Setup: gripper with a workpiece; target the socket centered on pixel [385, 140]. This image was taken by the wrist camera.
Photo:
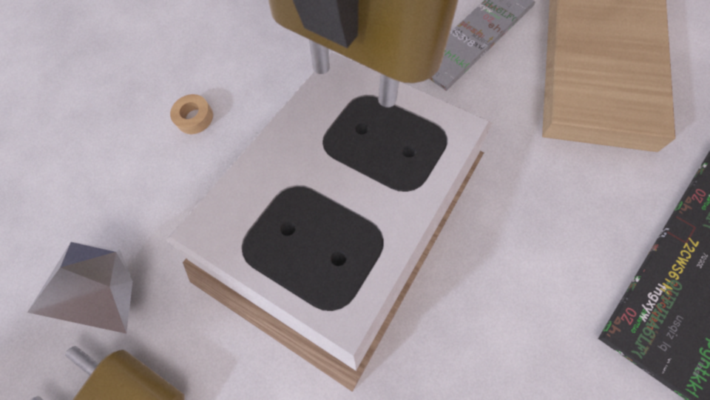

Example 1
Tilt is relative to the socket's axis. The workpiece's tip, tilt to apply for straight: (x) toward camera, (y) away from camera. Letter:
x

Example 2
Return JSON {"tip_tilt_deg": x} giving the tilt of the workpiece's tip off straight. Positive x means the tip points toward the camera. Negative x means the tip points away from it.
{"tip_tilt_deg": -3}

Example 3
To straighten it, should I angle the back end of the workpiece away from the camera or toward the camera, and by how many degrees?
Away from the camera, 3 degrees

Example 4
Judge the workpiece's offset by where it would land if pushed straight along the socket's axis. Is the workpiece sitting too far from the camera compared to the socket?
No

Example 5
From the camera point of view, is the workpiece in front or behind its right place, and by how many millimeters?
In front, 14.3 mm

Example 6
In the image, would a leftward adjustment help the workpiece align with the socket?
No

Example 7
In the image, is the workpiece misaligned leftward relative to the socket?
Yes
